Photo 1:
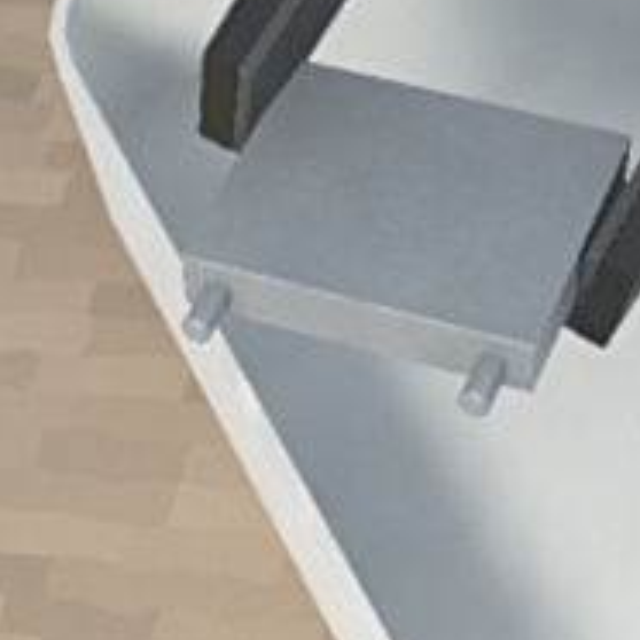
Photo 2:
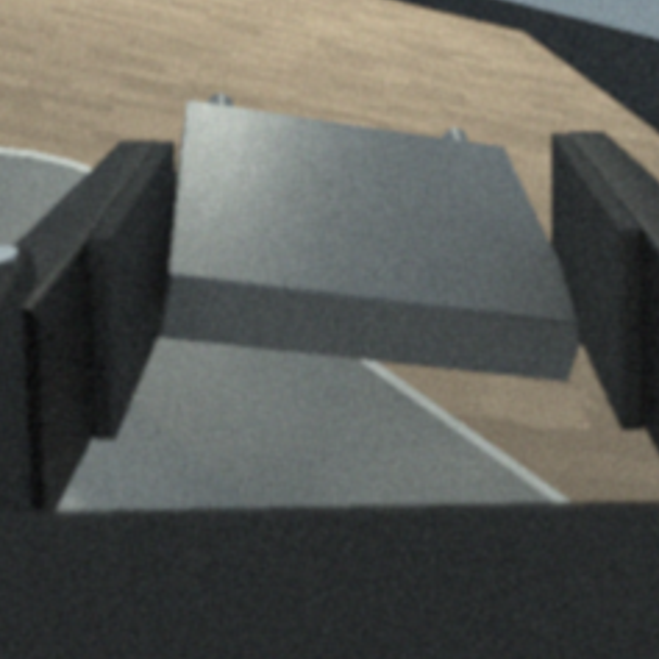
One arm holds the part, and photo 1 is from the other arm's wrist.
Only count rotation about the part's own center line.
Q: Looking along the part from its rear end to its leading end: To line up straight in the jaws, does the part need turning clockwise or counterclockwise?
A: counterclockwise
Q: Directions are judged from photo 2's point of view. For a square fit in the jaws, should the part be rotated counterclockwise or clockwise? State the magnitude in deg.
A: counterclockwise, 13°
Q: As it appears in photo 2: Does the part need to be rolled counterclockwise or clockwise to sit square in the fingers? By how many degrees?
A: counterclockwise, 13°
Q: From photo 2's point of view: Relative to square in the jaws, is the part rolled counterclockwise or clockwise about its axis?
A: clockwise
